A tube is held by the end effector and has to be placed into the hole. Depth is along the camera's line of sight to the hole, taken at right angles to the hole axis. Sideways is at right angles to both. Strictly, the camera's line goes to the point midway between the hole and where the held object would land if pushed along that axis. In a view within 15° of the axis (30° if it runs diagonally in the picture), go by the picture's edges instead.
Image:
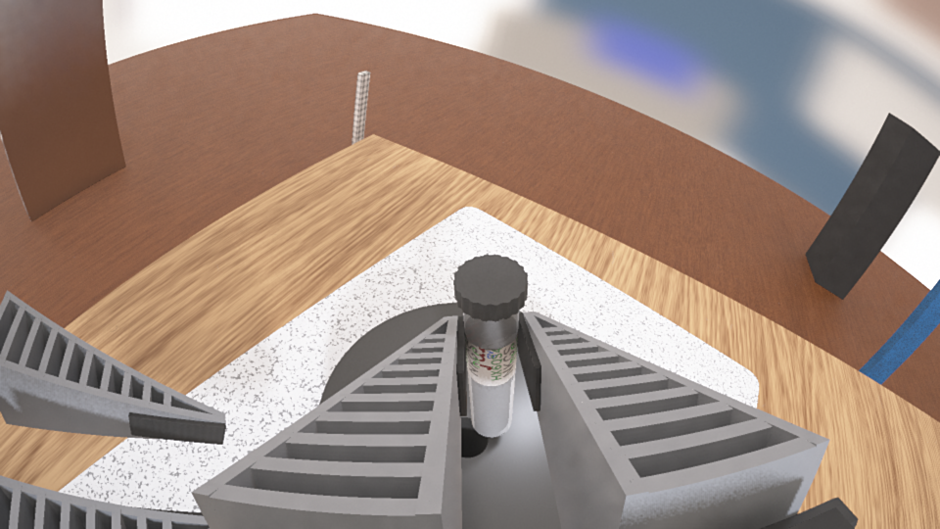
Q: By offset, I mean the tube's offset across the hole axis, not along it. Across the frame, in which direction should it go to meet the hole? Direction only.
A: left
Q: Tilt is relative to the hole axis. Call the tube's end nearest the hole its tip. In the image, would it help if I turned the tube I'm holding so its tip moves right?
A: No
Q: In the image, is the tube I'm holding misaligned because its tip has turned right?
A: Yes
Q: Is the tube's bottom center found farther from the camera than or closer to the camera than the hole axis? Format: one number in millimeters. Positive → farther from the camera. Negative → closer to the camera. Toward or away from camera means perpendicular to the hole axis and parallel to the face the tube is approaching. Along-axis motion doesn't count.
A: 8.4
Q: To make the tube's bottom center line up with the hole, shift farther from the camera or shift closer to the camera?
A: closer
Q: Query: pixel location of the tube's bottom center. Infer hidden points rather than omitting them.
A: [491, 420]
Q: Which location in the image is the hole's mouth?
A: [465, 437]
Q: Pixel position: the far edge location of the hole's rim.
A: [474, 419]
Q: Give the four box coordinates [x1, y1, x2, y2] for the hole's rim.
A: [442, 417, 488, 457]
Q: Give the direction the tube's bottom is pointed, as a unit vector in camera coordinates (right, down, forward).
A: [0.04, 0.75, 0.65]
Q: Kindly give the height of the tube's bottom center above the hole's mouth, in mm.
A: 3.9 mm
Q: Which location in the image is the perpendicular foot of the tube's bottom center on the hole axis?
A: [467, 432]
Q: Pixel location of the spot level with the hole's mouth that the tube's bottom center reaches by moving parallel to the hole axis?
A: [489, 425]
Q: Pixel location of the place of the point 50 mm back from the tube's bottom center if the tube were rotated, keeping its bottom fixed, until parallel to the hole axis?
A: [536, 332]
